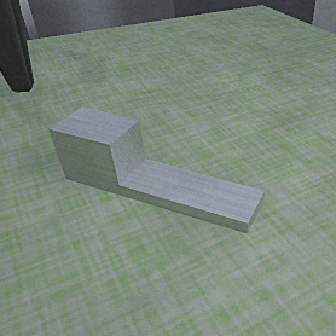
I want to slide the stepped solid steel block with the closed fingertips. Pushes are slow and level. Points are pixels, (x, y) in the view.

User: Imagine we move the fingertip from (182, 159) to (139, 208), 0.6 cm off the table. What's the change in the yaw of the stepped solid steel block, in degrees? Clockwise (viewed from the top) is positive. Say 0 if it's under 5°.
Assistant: 45
